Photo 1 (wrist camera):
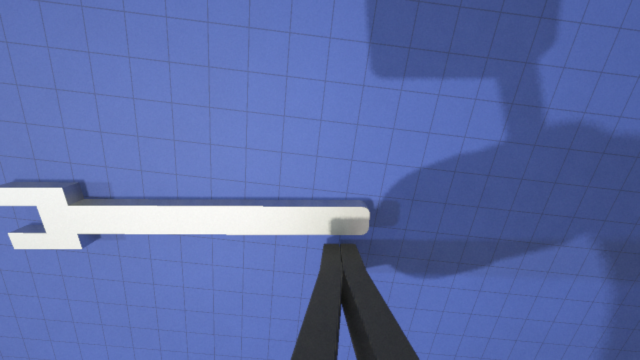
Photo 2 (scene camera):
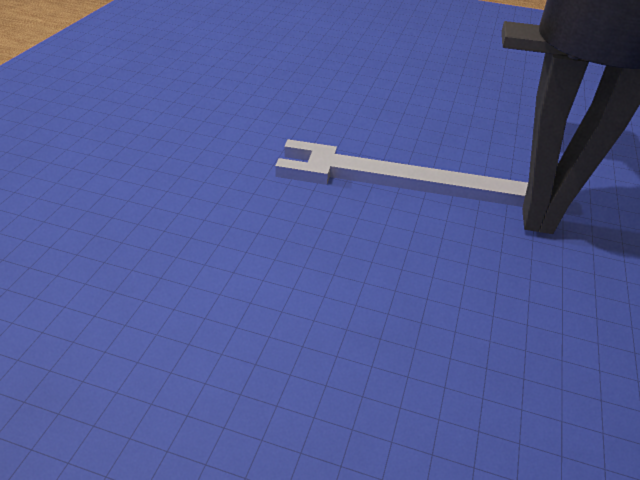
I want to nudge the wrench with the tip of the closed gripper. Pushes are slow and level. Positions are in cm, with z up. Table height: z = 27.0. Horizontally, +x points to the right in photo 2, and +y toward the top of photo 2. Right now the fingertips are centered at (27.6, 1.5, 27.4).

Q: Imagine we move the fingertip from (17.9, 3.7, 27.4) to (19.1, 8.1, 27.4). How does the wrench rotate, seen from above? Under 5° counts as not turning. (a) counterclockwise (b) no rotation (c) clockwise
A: c
